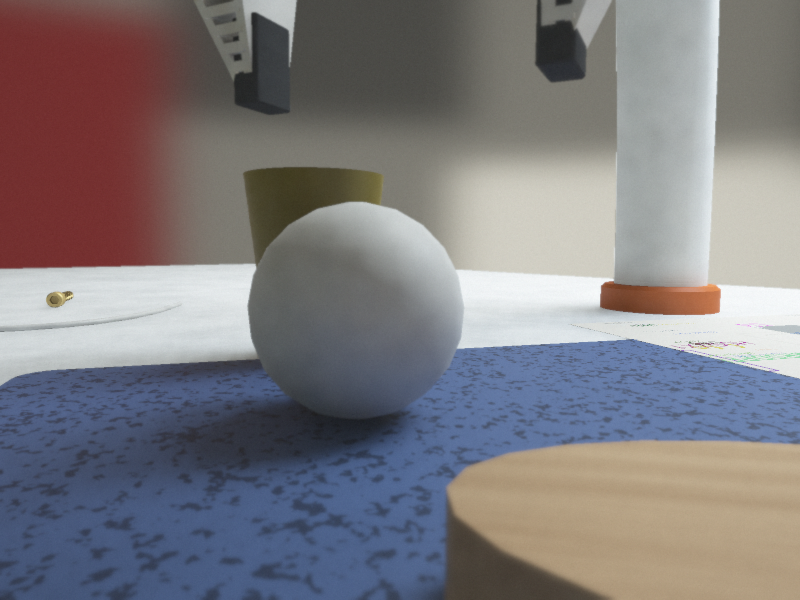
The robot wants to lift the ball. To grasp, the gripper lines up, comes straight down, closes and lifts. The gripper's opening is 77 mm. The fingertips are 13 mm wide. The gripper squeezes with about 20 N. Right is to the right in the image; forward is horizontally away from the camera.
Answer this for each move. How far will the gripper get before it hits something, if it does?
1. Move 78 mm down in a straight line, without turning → About 36 mm
